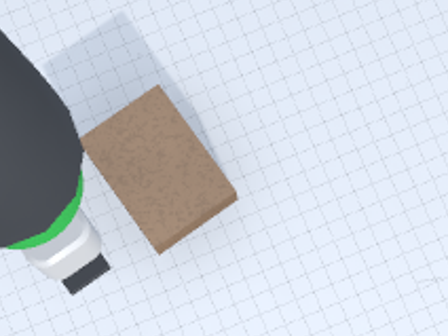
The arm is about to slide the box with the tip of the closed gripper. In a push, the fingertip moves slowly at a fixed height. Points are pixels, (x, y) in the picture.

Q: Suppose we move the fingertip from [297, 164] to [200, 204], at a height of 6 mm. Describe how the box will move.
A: It slides, and turns clockwise by about 20° (seen from above).
